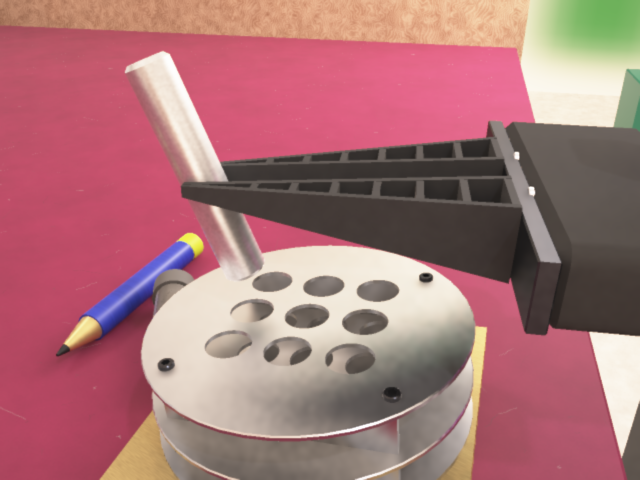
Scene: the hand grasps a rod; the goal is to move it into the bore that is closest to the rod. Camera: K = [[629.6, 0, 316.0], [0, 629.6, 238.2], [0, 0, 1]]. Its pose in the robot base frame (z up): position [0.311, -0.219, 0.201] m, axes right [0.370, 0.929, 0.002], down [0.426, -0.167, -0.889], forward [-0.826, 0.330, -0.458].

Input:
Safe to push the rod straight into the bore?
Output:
Not yet. Swing the rod's tail end 16° to the right and 6° nearer to the camera, pivoting on its tip. Move the rod 6 mm nearer to the camera. Then guide it straight in.

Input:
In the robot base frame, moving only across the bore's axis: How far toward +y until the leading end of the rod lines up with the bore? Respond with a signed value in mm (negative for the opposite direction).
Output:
-1

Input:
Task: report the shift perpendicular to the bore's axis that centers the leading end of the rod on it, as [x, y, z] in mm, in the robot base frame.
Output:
[5.9, -1.5, 0.2]

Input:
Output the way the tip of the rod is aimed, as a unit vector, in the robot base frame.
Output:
[0.20, 0.31, -0.93]
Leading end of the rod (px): (247, 272)
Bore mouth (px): (252, 310)
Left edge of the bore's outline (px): (230, 313)
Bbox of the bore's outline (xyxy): [230, 298, 274, 322]
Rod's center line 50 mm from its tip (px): (191, 156)
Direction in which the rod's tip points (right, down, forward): [0.36, 0.86, 0.36]
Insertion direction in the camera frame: [0.08, 0.90, 0.43]
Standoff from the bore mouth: 14 mm
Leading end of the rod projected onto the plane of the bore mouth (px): (251, 302)
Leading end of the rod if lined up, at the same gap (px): (247, 279)
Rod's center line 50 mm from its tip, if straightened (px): (229, 150)
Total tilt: 17°
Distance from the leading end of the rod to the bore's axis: 6 mm
